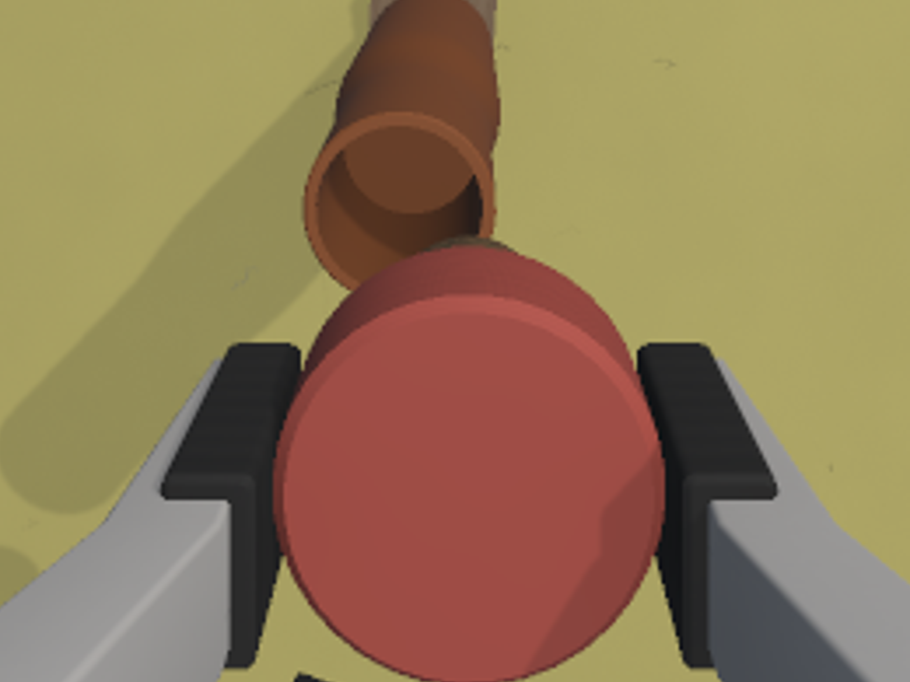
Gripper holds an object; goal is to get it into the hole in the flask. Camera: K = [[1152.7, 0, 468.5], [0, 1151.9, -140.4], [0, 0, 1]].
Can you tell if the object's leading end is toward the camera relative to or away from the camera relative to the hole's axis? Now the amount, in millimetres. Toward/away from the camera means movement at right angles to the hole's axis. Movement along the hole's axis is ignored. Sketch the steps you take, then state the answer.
Tip at (468,315), hole at (399,209)
Gap along the axis ≈ 28.7 mm
Pushed straight in, it lands at (468,227)
Its miss has a component of 12.1 px away from the camera
Scale that way ≈ 7.71 px/mm
Offset = 12.1 / 7.71 = 1.6 mm
=> 1.6 mm away

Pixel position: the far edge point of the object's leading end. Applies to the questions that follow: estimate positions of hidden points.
(461,393)

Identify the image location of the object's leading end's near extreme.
(476,236)

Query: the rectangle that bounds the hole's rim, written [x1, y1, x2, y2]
[316, 126, 482, 292]

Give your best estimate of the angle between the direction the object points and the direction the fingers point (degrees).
0

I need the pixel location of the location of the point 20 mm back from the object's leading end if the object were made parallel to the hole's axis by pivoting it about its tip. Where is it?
(469,405)
